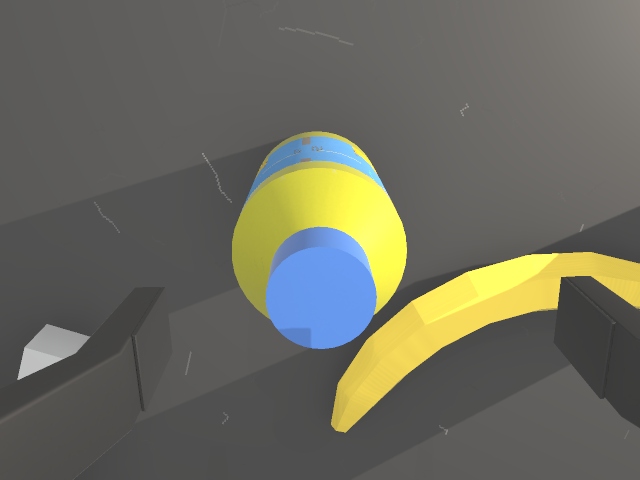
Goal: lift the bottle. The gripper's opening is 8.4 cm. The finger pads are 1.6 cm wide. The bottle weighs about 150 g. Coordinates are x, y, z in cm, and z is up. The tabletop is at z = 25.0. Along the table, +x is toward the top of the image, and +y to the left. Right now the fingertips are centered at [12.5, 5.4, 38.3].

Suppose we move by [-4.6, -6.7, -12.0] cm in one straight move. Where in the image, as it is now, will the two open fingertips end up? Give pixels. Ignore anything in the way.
[394, 293] and [586, 288]

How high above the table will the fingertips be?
1.3 cm

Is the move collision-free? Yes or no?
No

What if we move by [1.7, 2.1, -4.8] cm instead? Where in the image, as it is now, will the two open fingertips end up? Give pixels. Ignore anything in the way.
[128, 193] and [423, 185]

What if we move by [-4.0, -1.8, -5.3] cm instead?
[273, 358] and [532, 351]

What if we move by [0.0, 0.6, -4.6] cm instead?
[184, 250] and [473, 243]
